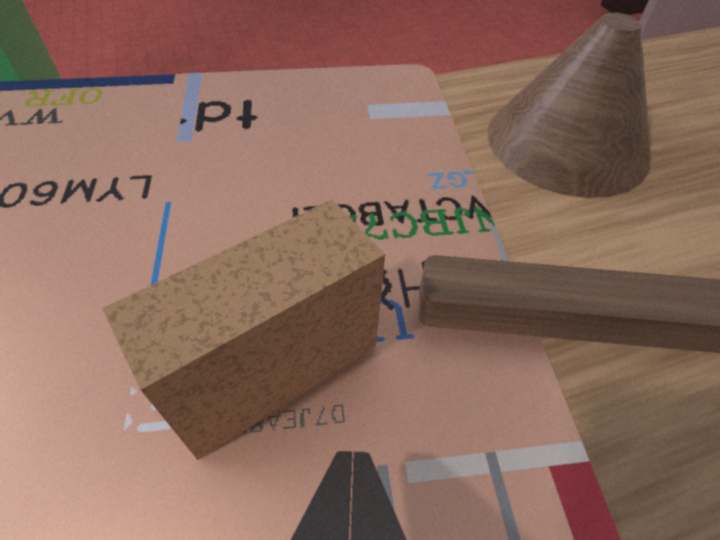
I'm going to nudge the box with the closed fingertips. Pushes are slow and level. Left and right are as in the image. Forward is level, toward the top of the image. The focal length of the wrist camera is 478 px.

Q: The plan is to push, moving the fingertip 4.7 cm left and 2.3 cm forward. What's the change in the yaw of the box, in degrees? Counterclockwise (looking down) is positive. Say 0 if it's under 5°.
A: -19
